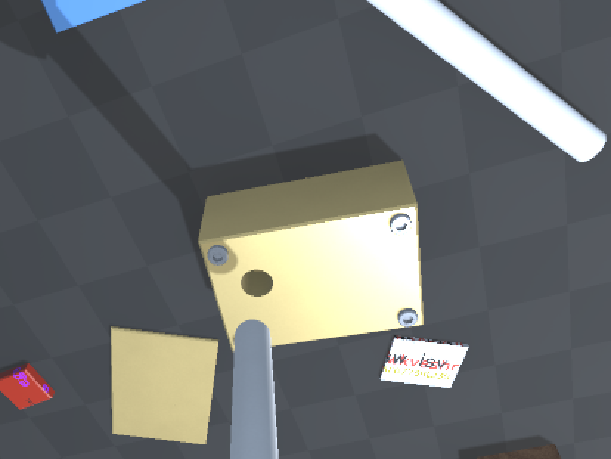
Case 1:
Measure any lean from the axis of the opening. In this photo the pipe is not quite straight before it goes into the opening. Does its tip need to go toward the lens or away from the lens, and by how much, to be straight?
Toward the lens, 12°

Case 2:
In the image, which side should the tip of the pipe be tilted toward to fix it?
Right
